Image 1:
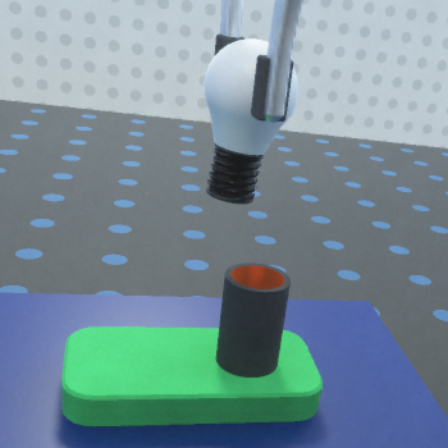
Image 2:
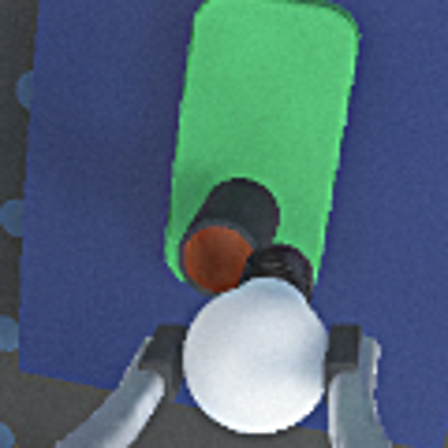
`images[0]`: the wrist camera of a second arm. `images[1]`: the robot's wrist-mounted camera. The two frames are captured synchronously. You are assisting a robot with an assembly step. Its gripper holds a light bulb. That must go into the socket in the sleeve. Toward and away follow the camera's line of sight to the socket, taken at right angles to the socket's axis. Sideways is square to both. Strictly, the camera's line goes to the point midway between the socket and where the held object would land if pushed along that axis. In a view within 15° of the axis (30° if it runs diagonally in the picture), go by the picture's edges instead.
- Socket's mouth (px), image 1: (258, 277)
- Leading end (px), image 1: (229, 196)
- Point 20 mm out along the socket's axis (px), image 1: (267, 208)
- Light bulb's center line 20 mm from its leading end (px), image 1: (244, 125)
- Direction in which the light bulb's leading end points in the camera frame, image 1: [-0.23, 0.88, 0.40]
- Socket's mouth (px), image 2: (218, 260)
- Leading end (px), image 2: (279, 273)
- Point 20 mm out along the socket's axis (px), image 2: (199, 300)
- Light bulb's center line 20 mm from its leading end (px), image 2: (264, 329)
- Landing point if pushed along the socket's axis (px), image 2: (291, 238)
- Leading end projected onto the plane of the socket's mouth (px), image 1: (223, 254)
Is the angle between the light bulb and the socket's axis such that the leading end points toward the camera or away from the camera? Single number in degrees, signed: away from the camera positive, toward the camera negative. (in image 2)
-5.2
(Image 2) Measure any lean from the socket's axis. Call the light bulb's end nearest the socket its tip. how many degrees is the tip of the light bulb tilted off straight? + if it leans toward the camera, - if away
+5.2°
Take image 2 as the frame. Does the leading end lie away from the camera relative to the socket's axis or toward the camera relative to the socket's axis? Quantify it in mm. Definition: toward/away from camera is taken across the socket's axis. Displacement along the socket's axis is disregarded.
10.9 mm toward
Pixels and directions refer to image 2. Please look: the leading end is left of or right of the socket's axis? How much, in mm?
12.1 mm right
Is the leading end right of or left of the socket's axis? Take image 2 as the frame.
Right
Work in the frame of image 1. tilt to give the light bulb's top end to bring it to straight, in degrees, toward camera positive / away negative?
+2.7°
